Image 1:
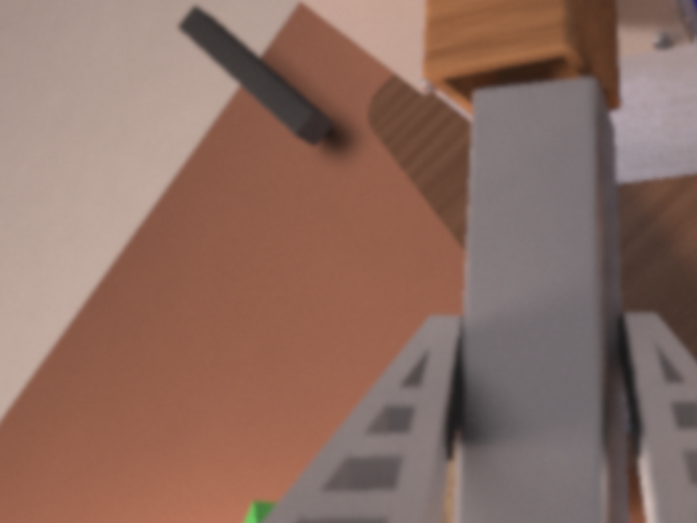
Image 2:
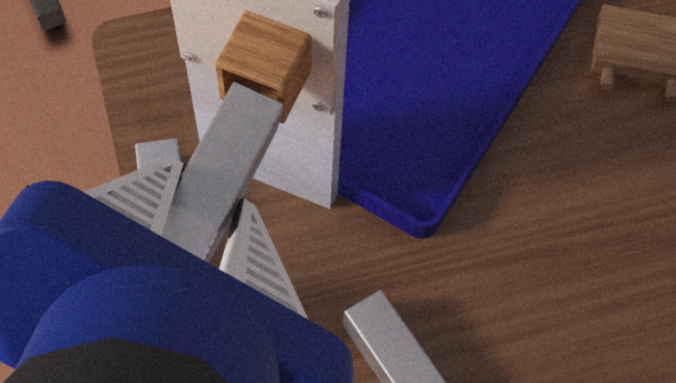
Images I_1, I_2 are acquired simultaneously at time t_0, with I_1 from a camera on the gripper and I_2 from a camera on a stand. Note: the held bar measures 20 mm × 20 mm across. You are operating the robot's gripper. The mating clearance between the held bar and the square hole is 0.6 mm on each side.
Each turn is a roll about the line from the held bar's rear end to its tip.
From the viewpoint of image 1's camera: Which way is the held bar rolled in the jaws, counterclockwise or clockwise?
counterclockwise
